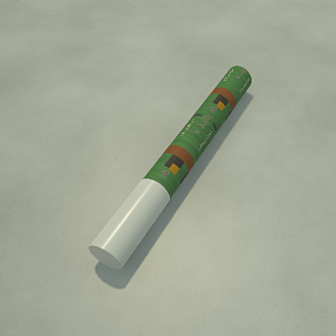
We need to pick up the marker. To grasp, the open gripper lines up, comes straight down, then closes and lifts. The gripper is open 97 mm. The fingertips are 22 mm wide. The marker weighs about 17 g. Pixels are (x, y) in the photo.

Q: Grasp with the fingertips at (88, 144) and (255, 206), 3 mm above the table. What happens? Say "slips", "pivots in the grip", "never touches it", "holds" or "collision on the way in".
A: holds
